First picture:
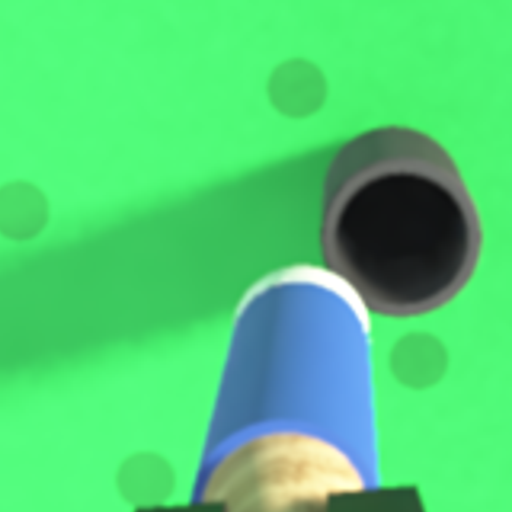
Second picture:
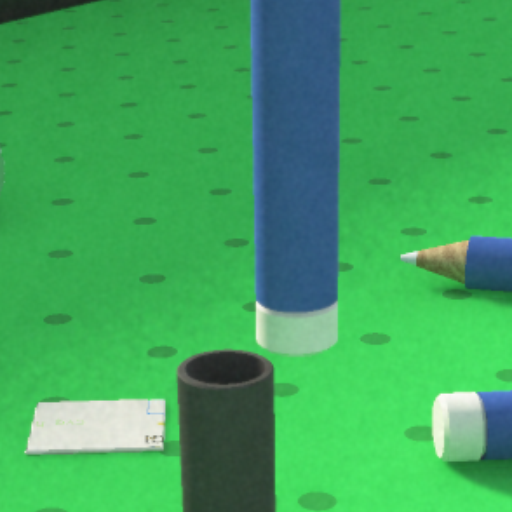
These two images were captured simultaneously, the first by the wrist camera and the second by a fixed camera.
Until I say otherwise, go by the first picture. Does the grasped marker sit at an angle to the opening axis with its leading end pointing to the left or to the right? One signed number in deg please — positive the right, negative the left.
0

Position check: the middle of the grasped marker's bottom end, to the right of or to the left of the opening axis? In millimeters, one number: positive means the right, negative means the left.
-11.6

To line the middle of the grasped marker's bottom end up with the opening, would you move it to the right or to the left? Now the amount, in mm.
right, 11.6 mm

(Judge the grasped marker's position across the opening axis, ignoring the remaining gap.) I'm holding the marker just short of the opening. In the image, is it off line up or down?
down

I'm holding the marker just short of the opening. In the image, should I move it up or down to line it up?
up
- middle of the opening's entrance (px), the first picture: (401,238)
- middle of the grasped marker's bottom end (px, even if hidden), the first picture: (301,331)
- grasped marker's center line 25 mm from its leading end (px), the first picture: (296,381)
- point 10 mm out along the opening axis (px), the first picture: (404,252)
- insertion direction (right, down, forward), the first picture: [-0.05, -0.12, 0.99]
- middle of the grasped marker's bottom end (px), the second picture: (296,343)
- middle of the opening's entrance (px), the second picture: (225,367)
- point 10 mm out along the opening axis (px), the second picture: (223,320)
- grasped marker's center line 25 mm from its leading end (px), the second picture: (296,215)
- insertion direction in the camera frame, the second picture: [0.07, 0.91, 0.42]
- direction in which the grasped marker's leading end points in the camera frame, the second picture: [0.07, 0.91, 0.42]
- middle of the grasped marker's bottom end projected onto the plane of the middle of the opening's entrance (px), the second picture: (297,379)
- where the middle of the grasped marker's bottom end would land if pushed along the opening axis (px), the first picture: (302,318)

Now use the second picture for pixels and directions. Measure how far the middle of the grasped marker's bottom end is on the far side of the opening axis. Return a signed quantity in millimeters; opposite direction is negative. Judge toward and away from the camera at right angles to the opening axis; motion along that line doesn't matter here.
-5.9

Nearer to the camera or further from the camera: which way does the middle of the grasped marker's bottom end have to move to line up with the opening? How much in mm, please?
further, 5.9 mm
